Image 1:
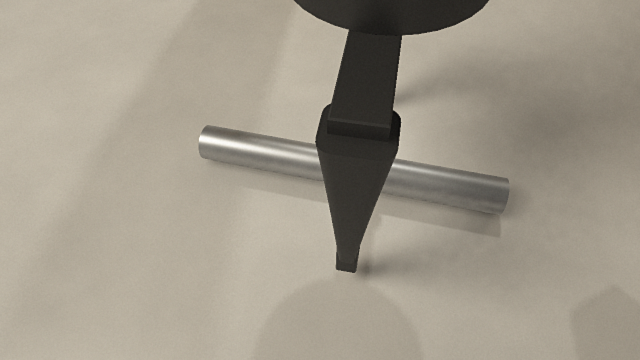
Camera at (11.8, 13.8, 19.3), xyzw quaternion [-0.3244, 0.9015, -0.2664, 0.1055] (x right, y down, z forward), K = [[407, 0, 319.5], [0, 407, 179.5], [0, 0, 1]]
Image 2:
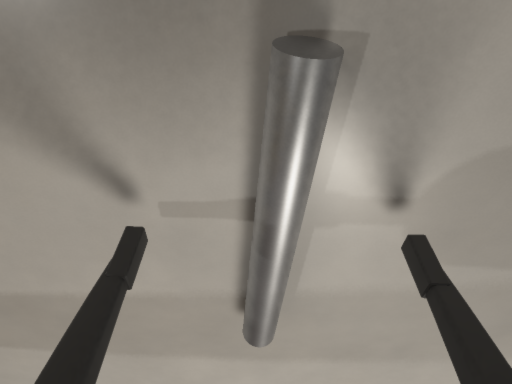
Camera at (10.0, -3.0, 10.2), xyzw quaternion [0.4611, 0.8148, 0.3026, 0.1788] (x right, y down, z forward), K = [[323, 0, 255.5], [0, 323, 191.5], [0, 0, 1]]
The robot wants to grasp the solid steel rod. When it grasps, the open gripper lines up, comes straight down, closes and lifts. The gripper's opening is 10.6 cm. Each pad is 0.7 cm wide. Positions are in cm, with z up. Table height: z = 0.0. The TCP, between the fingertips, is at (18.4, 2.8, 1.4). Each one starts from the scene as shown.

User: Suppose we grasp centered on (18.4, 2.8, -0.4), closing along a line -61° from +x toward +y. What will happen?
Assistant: A finger hits the table on the way in.

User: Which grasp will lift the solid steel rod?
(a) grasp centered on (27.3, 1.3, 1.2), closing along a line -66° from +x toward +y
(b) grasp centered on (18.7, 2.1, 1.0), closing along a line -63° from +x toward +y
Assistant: (b)

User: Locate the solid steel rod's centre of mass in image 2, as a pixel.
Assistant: (273, 243)

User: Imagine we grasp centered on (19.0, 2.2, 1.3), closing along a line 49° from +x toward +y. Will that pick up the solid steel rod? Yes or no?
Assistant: No

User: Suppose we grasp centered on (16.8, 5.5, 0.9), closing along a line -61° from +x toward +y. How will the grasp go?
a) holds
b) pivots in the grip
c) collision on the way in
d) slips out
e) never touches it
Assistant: a

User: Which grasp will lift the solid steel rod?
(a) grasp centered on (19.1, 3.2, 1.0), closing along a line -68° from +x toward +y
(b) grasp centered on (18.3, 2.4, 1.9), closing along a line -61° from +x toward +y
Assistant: (a)
